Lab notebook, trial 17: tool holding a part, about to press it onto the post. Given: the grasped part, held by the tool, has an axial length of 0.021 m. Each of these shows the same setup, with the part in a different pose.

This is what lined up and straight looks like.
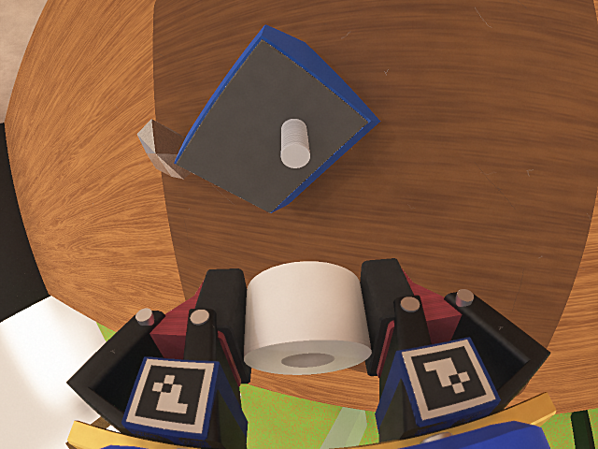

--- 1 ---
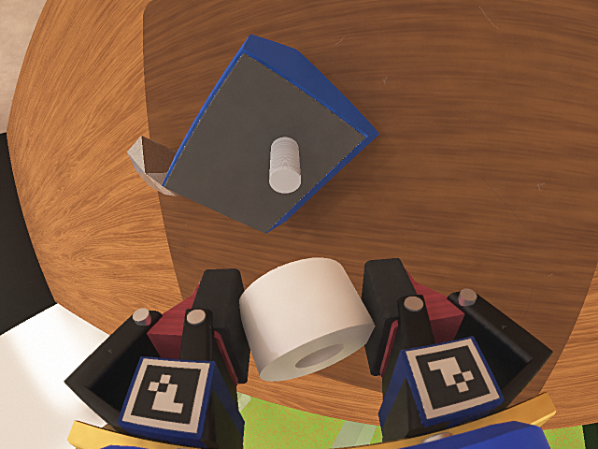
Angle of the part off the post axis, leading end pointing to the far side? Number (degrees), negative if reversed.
0.3
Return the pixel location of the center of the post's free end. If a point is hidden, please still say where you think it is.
[285, 181]

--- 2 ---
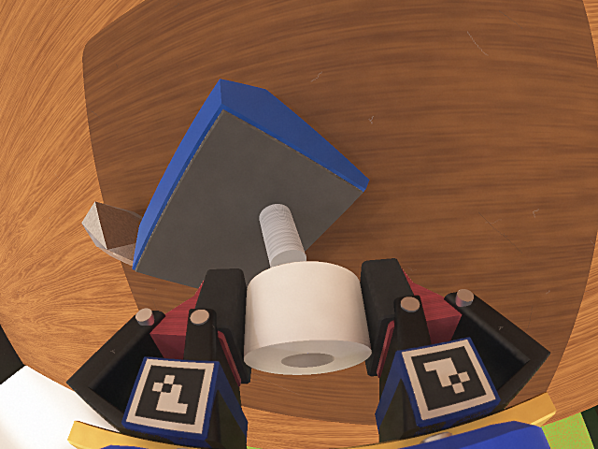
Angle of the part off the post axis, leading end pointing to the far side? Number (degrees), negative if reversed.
-1.7
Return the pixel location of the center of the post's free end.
[288, 262]

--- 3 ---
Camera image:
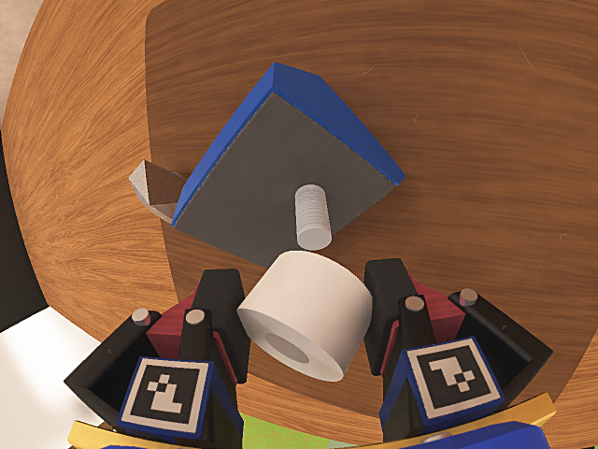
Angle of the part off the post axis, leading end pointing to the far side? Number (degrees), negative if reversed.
5.5
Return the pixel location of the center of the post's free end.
[314, 239]

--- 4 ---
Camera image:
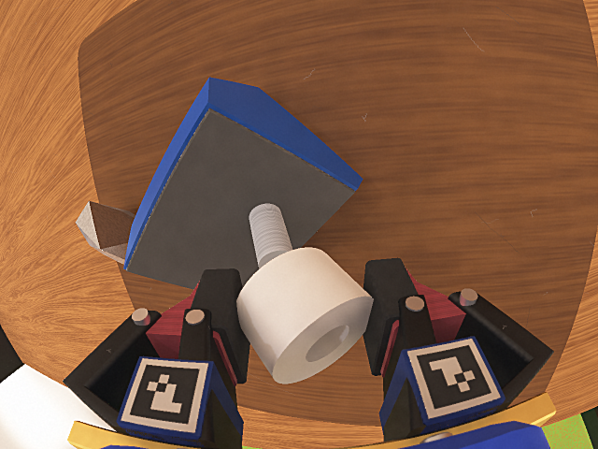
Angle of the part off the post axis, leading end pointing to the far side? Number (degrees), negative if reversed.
3.5
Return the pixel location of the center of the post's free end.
[277, 263]

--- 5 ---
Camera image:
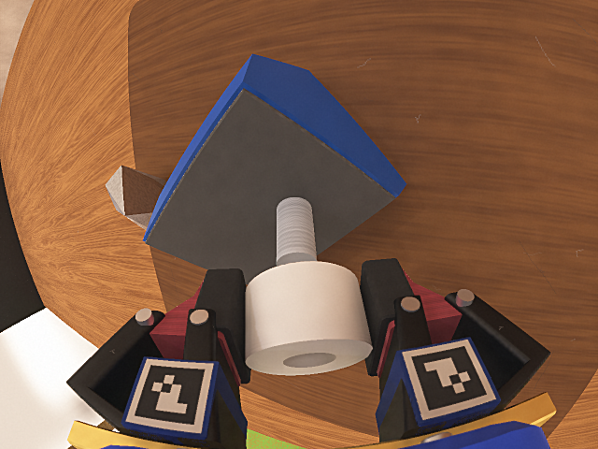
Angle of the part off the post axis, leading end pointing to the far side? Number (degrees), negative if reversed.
-0.1
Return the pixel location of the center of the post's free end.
[296, 264]
